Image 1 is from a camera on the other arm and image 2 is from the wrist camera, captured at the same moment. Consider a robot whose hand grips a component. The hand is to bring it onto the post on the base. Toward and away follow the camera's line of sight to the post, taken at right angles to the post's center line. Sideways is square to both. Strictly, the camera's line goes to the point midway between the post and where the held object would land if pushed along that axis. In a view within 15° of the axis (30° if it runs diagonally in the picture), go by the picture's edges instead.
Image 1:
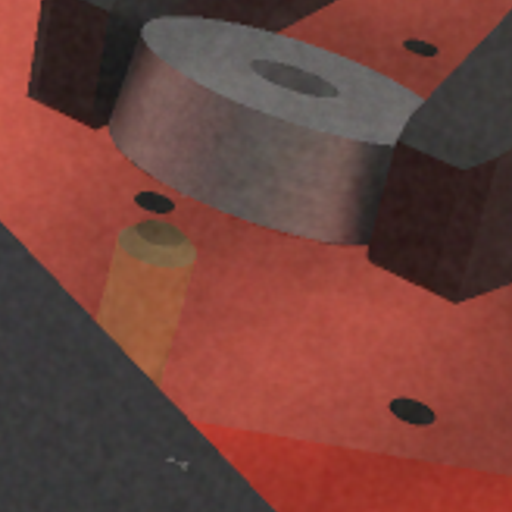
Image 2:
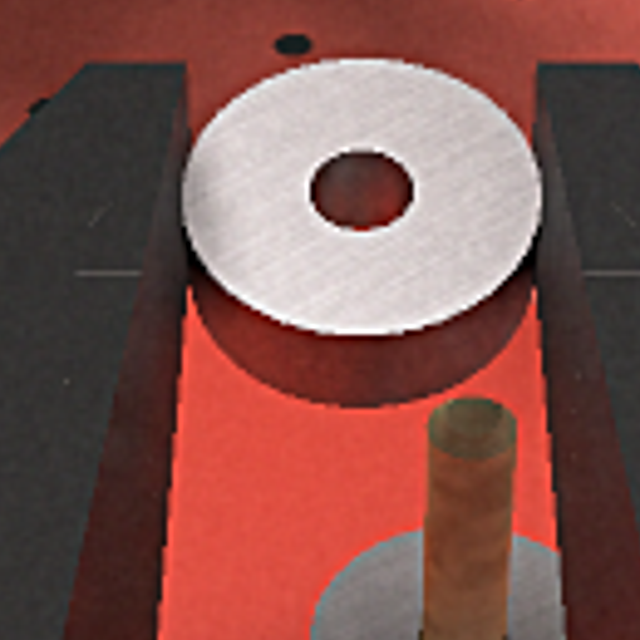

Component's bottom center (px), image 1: (256, 176)
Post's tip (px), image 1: (160, 233)
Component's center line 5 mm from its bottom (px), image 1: (277, 121)
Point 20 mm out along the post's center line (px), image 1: (215, 30)
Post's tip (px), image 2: (472, 415)
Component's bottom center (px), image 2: (361, 268)
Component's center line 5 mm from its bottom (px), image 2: (361, 224)
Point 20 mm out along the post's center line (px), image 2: (481, 205)
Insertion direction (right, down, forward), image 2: [0.00, 0.78, 0.63]
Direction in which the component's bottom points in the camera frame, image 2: [0.00, 0.64, 0.77]
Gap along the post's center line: 11.2 mm
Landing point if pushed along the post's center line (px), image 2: (361, 381)
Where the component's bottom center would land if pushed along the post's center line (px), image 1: (223, 290)

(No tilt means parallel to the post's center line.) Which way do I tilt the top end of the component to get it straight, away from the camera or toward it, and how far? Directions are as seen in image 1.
Toward the camera, 11 degrees

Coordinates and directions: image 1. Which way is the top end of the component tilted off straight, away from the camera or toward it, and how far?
Away from the camera, 11 degrees

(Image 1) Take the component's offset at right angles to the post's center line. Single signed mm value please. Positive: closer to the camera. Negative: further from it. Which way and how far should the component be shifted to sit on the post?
-6.5

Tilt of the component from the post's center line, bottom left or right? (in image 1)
Left

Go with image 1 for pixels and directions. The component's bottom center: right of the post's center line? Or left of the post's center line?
Right
